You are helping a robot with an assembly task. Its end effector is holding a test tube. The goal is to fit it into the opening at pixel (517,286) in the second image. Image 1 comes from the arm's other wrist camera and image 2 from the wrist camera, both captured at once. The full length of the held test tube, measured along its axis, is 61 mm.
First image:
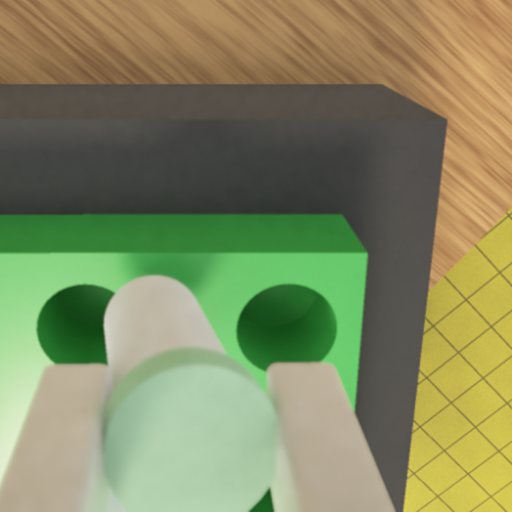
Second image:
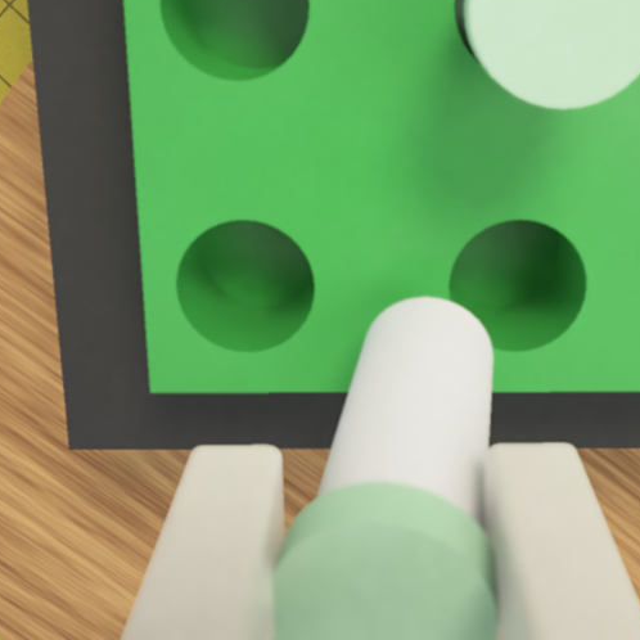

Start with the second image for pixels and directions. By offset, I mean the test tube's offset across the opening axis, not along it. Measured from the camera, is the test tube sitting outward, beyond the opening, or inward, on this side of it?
Outward
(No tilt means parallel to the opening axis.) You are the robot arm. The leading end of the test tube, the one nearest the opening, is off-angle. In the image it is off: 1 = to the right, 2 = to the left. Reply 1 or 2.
1
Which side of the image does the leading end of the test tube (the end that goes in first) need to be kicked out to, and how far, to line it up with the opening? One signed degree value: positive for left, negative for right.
9.8°
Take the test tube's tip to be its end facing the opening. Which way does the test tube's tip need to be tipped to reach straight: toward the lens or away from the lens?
Away from the lens, by 5.4°.
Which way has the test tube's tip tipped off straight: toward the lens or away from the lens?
Toward the lens, by 5.4°.
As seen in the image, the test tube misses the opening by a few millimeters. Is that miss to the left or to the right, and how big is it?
To the left, 17.7 mm
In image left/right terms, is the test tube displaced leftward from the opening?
Yes
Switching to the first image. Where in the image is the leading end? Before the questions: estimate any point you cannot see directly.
(152, 321)
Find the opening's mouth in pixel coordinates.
(87, 330)
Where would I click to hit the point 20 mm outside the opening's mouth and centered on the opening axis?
(75, 373)
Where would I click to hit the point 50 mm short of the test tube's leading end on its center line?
(183, 418)
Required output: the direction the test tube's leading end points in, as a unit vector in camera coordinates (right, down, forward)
[-0.14, -0.18, 0.97]
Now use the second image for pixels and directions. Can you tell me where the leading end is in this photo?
(428, 353)
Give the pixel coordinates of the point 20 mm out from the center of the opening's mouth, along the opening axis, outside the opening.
(535, 323)
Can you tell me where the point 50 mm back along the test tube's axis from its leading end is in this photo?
(392, 553)
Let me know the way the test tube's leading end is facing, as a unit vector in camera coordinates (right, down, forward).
[0.13, -0.40, 0.91]
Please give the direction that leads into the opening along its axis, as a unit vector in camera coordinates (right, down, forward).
[-0.01, -0.27, 0.96]
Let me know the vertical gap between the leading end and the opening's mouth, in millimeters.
11.4 mm
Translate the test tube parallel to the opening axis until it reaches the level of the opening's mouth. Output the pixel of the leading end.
(424, 330)
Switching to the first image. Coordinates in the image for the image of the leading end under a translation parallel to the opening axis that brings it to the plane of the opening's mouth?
(154, 299)
